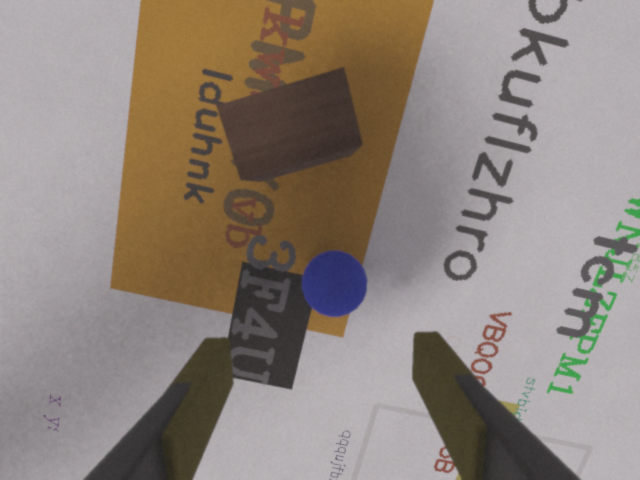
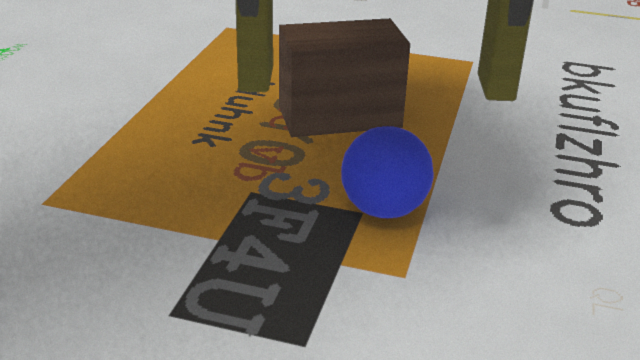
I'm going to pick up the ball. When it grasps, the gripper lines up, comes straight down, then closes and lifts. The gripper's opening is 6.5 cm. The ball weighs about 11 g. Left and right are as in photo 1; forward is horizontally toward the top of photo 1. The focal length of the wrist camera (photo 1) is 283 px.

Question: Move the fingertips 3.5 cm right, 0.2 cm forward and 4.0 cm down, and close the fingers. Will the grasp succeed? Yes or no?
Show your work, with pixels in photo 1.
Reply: Open fingertips: (326, 309) and (456, 305)
Their height above the table: 1.7 cm
Way in: a finger hits the ball at (325, 303).
Answer: No

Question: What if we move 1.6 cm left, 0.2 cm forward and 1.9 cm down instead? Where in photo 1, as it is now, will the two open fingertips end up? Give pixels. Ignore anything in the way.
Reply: (206, 329) and (359, 325)

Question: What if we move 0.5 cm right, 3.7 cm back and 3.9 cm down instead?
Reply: (267, 381) and (392, 377)

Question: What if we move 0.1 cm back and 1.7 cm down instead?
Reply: (244, 338) and (398, 334)

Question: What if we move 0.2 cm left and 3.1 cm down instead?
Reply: (248, 321) and (387, 318)

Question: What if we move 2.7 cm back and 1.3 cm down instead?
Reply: (245, 399) and (398, 395)
